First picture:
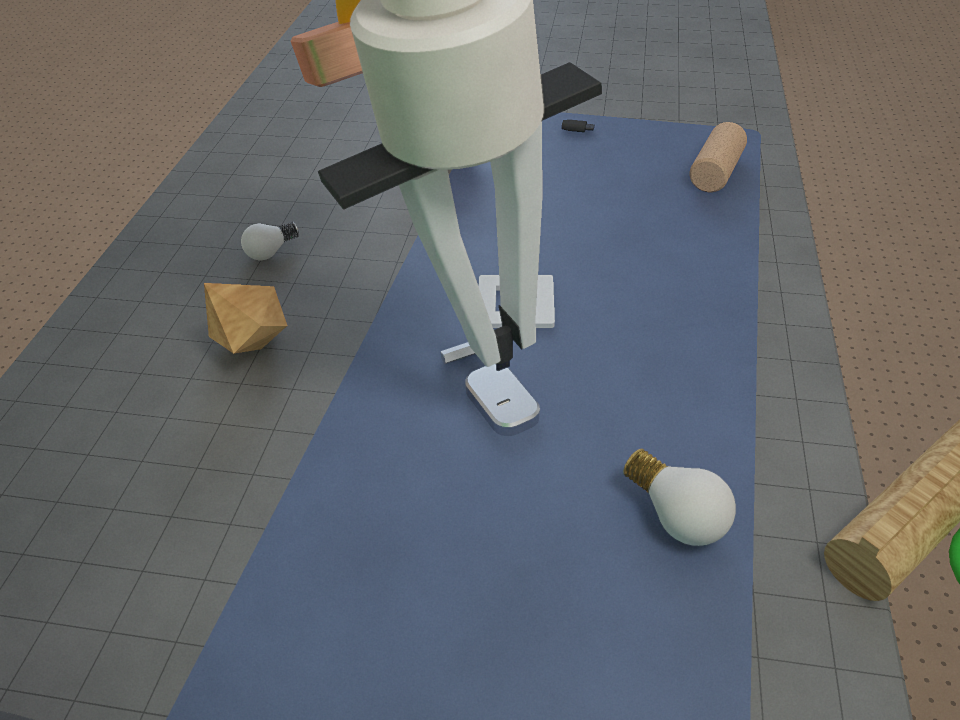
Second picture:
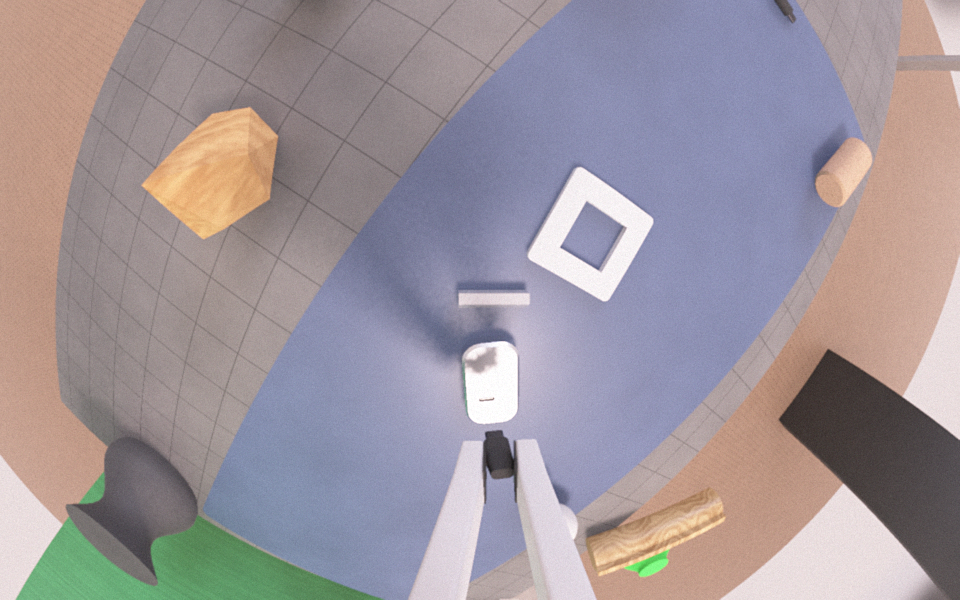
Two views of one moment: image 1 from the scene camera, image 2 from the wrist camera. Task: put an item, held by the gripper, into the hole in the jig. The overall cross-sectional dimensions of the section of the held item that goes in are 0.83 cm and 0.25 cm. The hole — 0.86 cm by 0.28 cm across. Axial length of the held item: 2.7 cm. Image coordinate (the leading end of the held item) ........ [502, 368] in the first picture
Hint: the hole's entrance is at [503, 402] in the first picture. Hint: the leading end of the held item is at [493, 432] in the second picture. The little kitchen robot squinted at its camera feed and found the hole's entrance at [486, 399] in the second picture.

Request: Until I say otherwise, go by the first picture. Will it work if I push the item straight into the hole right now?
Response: Yes. It's lined up and straight, so guide it straight in.

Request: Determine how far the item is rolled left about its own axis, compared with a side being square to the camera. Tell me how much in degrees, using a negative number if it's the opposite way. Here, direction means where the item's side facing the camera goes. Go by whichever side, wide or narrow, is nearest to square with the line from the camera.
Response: -29
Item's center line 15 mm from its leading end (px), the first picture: [502, 347]
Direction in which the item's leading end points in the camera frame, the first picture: [0.03, 0.72, 0.69]
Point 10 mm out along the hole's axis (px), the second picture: [489, 410]
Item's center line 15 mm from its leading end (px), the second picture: [498, 454]
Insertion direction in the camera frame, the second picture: [-0.10, -0.33, 0.94]
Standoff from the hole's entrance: 26.8 mm
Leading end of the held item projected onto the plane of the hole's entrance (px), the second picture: [486, 399]
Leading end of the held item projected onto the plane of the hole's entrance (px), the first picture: [503, 402]

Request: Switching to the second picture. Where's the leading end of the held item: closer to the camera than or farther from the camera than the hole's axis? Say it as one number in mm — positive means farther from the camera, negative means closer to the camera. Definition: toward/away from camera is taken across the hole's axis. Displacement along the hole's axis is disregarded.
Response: -0.1
